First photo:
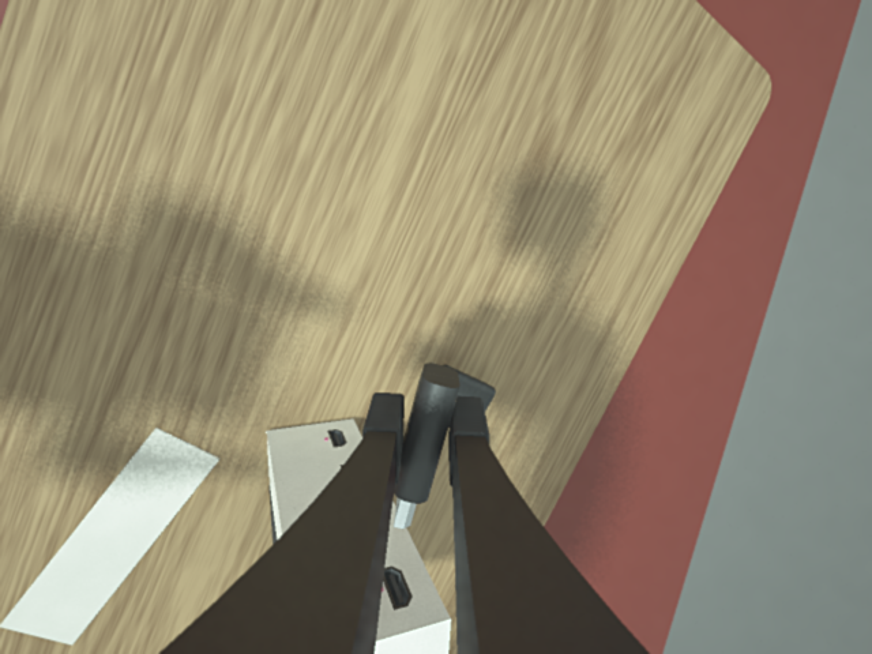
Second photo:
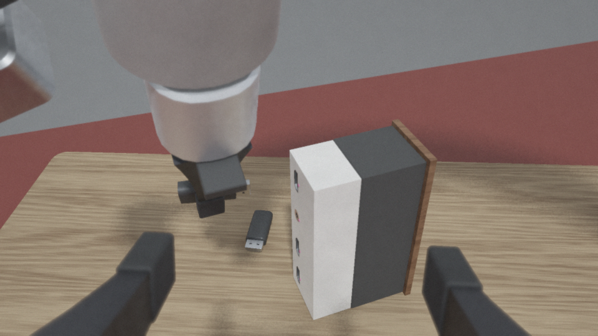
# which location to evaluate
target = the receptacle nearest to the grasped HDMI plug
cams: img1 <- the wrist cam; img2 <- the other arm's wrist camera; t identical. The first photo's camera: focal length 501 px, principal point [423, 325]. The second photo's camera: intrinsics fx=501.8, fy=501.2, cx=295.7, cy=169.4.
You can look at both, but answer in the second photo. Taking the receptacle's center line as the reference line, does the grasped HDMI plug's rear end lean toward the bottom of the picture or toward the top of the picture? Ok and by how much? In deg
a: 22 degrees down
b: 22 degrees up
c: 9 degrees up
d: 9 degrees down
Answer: c

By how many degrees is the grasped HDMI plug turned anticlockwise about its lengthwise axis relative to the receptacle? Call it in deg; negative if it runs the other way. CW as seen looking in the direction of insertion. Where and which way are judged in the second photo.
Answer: -22

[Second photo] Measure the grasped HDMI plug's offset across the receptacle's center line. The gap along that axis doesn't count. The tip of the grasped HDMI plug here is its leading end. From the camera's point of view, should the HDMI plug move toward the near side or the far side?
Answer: Toward the far side.

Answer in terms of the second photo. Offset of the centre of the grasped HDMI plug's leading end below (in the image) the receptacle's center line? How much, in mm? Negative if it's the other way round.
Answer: -3.2

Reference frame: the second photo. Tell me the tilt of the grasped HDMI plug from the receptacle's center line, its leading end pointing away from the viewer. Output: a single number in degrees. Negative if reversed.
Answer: -9
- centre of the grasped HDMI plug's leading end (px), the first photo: [403, 513]
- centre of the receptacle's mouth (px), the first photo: [396, 586]
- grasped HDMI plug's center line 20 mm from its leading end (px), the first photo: [420, 450]
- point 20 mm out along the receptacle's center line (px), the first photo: [398, 532]
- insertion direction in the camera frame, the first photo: [-0.04, 0.95, 0.30]
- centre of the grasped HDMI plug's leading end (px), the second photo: [250, 186]
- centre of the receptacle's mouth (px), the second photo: [296, 180]
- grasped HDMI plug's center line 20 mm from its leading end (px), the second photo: [217, 189]
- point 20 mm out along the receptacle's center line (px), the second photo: [265, 187]
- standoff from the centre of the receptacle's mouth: 29.9 mm
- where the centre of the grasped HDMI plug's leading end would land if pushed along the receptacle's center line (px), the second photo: [296, 175]
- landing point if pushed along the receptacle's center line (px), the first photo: [400, 597]
